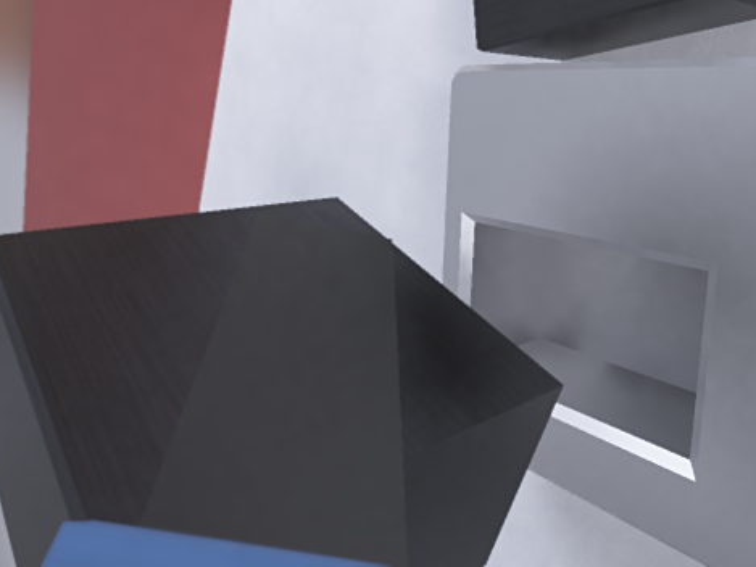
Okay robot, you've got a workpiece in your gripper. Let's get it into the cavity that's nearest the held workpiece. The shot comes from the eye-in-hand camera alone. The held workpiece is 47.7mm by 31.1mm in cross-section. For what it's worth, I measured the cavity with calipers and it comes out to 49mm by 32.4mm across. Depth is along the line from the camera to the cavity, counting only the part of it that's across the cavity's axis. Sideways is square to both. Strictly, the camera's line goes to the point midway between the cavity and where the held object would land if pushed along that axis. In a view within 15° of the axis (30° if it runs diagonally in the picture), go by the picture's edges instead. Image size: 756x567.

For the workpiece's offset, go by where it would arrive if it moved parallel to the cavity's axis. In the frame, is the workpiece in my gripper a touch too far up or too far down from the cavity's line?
up

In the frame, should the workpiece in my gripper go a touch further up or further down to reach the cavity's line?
down

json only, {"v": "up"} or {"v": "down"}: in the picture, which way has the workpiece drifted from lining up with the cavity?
{"v": "up"}

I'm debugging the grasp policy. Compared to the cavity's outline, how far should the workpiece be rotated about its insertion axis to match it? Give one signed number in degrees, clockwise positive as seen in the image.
-19°

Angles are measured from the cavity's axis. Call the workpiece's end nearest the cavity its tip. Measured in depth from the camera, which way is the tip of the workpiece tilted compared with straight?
Toward the camera
